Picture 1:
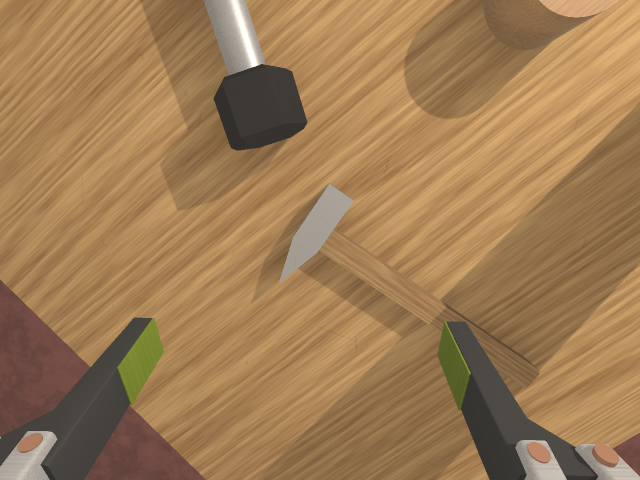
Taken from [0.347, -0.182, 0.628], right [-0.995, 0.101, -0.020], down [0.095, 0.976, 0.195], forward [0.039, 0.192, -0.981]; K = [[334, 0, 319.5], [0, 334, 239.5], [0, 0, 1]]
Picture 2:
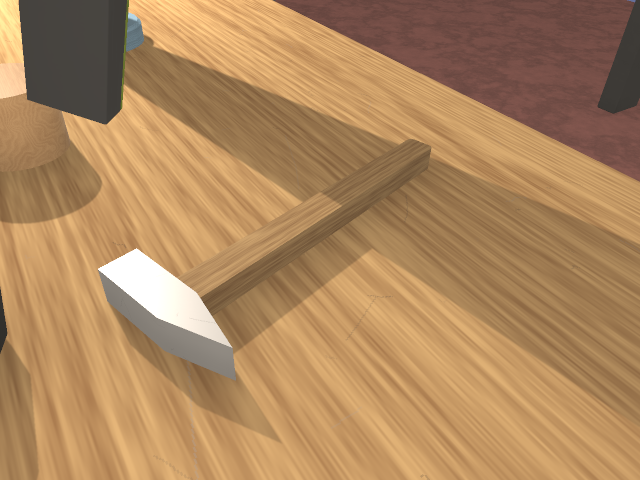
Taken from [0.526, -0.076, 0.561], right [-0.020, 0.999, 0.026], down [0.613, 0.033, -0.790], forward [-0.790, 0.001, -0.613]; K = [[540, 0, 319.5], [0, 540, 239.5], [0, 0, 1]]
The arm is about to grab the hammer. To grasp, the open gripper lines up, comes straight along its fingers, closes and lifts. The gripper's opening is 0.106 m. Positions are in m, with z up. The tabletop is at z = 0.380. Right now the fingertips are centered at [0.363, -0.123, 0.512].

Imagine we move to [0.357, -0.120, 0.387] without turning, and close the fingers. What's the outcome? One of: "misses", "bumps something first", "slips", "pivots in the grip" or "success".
bumps something first

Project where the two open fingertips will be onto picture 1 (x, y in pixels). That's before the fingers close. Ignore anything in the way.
[250, 258] and [392, 259]

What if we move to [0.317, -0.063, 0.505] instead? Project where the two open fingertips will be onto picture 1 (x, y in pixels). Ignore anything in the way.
[299, 446] and [550, 451]

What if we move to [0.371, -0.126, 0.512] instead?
[137, 328] and [419, 332]
